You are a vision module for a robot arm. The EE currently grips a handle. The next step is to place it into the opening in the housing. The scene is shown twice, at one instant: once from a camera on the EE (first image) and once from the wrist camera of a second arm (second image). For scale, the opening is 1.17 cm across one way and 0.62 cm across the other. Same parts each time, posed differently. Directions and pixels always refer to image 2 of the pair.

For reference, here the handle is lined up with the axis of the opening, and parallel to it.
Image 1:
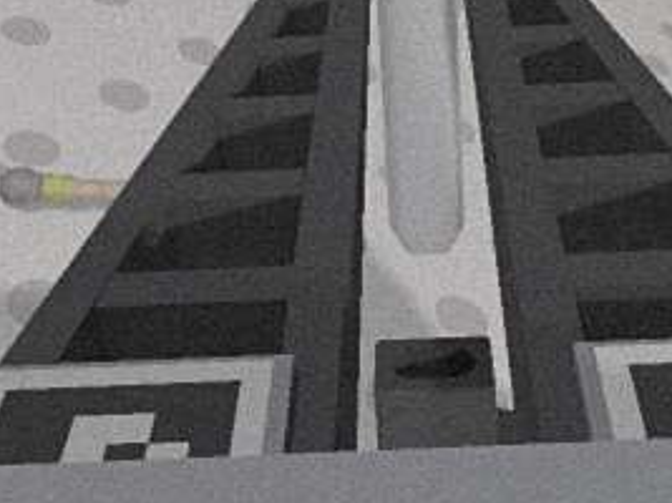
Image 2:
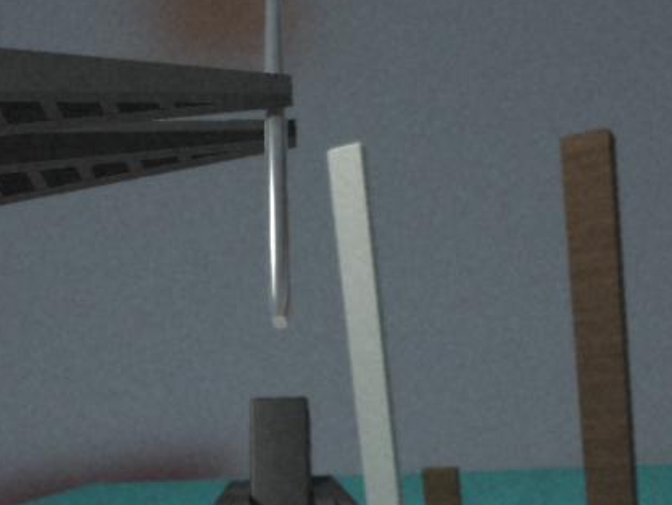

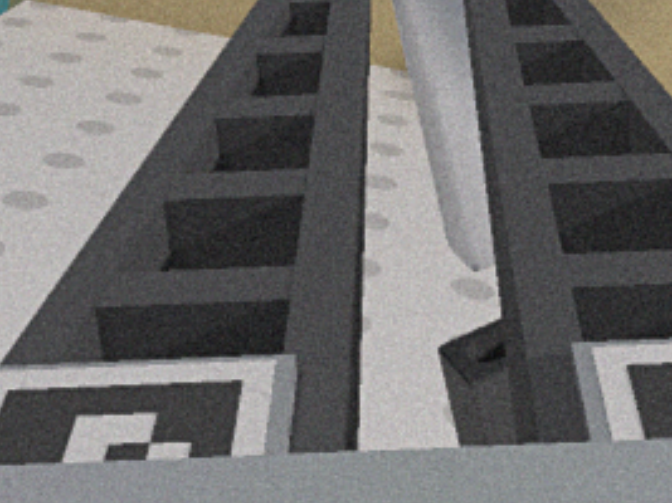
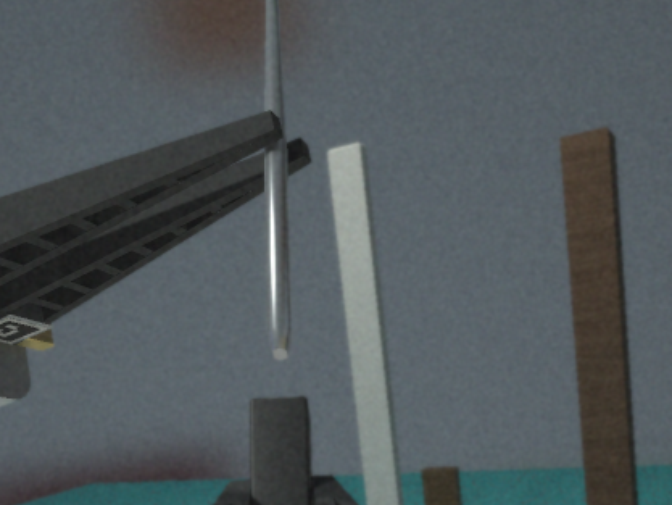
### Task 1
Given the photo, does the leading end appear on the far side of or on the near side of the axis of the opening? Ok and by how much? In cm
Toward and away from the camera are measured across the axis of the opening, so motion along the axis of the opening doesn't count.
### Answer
0.0 cm

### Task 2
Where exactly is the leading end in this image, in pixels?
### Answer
(280, 354)

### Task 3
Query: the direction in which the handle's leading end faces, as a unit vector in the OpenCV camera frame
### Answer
[0.03, 0.97, -0.24]
